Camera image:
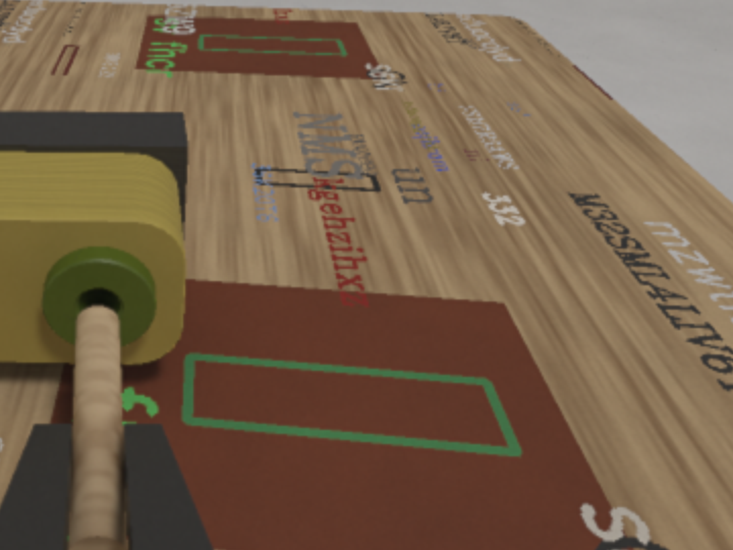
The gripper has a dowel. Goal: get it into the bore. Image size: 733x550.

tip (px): (97, 322)
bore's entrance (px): (99, 307)
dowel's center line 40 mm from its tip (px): (97, 534)
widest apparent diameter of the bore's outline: 42 px
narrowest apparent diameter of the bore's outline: 33 px
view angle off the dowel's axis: 41.7°
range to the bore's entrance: 14.5 cm
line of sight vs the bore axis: 39.1°
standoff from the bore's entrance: 0.7 cm
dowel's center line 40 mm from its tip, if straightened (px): (87, 528)
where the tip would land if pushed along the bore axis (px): (98, 298)

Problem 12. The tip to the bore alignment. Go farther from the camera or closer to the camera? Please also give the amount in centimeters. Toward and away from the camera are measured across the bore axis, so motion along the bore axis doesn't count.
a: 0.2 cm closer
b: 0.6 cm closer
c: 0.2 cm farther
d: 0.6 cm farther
c

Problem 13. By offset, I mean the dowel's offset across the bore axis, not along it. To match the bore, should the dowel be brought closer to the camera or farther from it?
Farther

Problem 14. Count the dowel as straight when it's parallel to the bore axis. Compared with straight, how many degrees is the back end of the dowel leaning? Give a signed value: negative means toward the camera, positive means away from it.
+1.6°

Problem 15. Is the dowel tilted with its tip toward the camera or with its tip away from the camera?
It's tilted 1.6° with its tip toward the camera.
